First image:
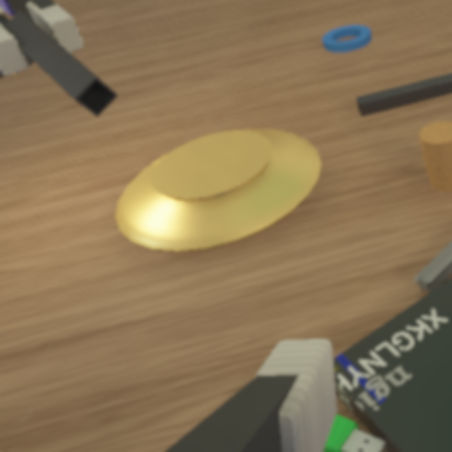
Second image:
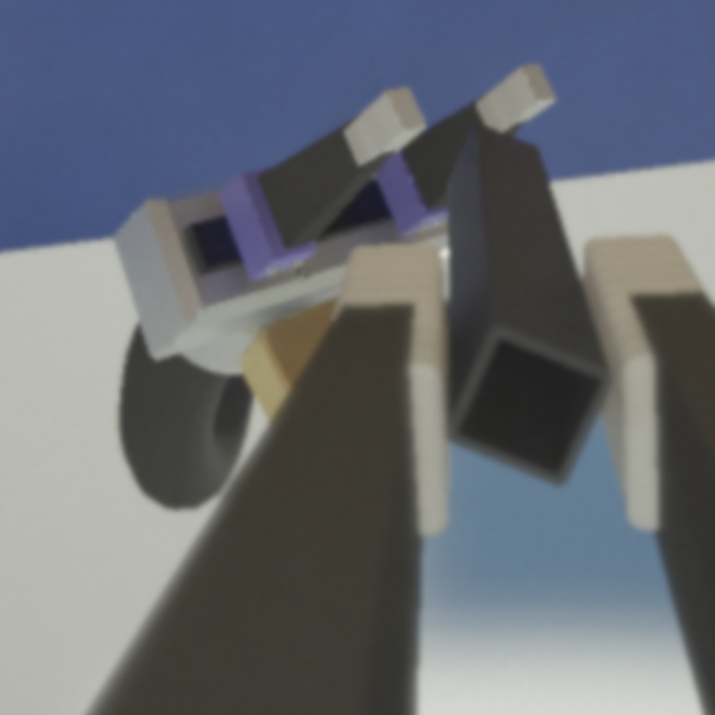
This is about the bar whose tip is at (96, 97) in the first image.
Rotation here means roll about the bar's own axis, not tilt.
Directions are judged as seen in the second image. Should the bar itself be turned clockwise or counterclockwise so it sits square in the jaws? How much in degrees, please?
counterclockwise, 26 deg
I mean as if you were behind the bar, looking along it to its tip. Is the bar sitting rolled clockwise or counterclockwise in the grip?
clockwise
